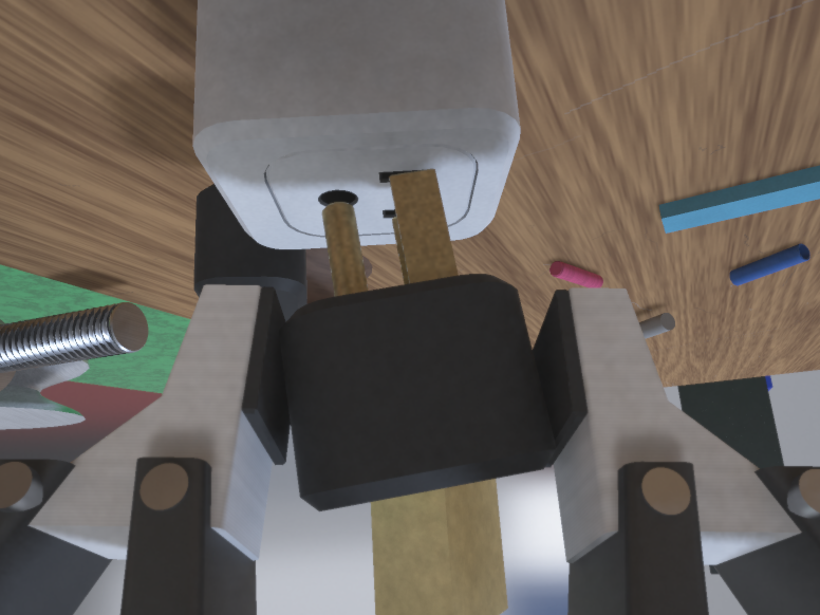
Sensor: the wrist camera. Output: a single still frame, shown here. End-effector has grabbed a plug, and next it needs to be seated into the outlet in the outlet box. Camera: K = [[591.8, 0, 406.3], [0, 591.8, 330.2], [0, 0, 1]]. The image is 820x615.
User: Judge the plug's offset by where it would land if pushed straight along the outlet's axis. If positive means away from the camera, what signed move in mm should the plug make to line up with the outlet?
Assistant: +8 mm

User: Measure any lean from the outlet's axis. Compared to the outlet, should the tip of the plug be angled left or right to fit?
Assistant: Right.

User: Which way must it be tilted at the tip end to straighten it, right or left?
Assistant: right
